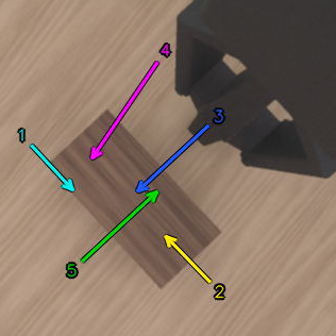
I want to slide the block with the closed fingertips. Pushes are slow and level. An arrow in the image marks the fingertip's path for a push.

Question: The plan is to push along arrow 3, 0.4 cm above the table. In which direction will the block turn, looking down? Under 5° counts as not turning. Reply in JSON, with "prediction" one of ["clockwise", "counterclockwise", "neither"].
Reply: {"prediction": "neither"}
